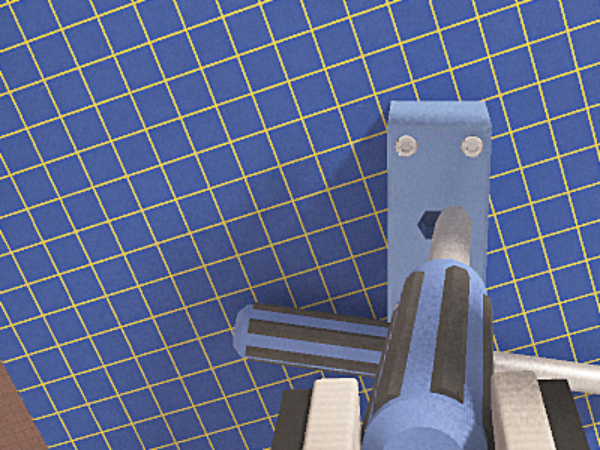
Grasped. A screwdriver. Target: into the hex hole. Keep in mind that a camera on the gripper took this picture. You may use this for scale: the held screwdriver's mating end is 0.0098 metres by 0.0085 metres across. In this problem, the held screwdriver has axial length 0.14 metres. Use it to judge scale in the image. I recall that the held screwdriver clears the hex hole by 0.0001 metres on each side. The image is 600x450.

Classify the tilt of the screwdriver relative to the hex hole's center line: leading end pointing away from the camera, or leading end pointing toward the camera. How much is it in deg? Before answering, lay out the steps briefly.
If it were straight, the screwdriver would be seen about 18° from end-on
It's seen about 14° from end-on
Its rear end leans 18 - 14 = 4° toward the camera, so its leading end points away from the camera
So: Away, 4°
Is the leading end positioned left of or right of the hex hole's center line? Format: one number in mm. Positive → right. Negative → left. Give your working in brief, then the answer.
Leading end at (453, 220), hex hole at (434, 224)
Gap along the axis ≈ 14.1 mm
Pushed straight in, it lands at (452, 205)
Its miss has a component of 19.4 px right
Scale that way ≈ 3.43 px/mm
Offset = 19.4 / 3.43 = 5.7 mm
So: 5.7
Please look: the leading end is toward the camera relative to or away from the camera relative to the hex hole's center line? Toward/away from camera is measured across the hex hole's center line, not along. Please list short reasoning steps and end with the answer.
Leading end at (453, 220), hex hole at (434, 224)
Gap along the axis ≈ 14.1 mm
Pushed straight in, it lands at (452, 205)
Its miss has a component of 18.1 px toward the camera
Scale that way ≈ 3.26 px/mm
Offset = 18.1 / 3.26 = 5.6 mm
So: Toward
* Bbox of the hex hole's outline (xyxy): [418, 210, 450, 239]
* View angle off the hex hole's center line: 18°
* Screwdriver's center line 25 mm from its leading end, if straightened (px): (456, 251)
